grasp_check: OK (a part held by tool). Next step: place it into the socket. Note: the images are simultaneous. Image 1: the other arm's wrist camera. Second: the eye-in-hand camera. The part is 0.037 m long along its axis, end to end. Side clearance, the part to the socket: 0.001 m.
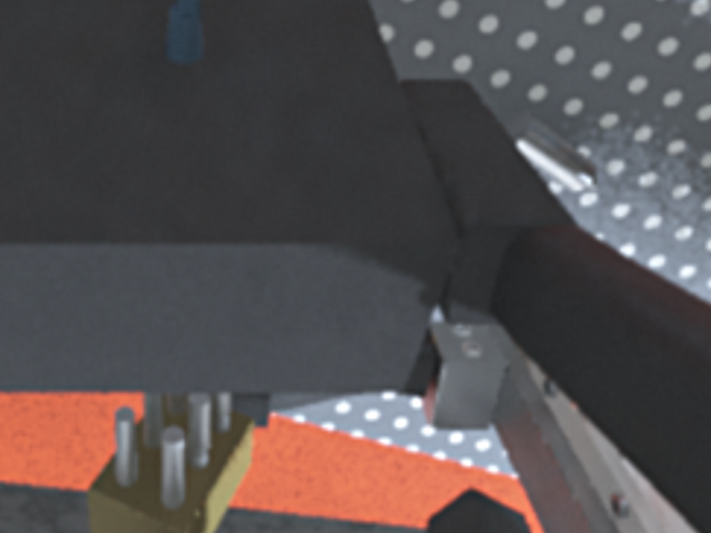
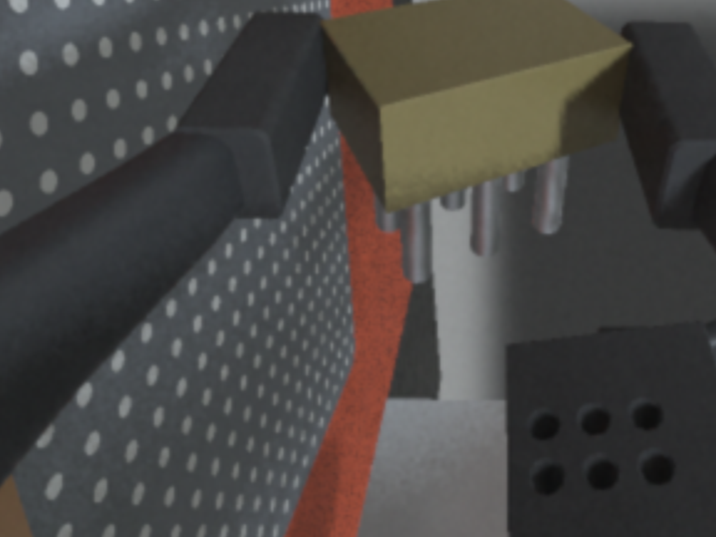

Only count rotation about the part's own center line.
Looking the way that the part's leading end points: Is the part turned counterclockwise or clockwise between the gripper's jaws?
Counterclockwise

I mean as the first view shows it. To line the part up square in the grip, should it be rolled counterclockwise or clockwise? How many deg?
28° counterclockwise

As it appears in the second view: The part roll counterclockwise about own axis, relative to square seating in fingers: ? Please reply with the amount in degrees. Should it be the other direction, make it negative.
28

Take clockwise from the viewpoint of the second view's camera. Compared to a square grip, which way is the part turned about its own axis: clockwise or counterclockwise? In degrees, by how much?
28° counterclockwise

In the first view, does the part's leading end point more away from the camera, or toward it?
Toward
